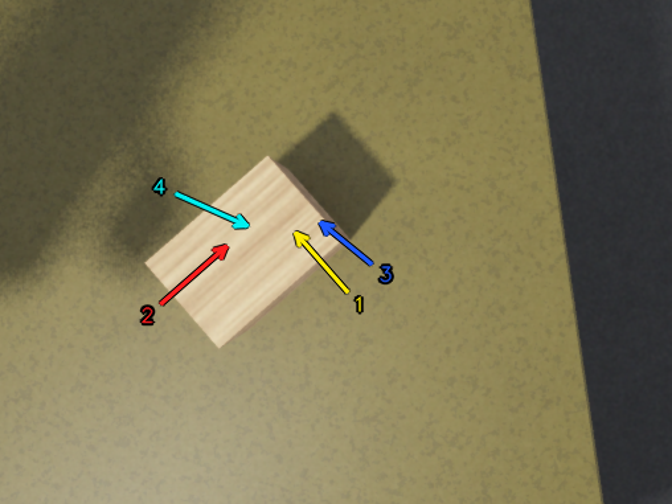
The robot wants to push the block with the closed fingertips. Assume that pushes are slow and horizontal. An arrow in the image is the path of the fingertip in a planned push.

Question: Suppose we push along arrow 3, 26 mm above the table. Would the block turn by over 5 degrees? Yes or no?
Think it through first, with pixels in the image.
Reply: The push goes from (370, 263) to (321, 223).
In the image, it goes mostly left.
The center of mass is at (257, 250).
The push's line passes above the center of mass.
Pushing left, above the center of mass, turns it counterclockwise.
Answer: Yes
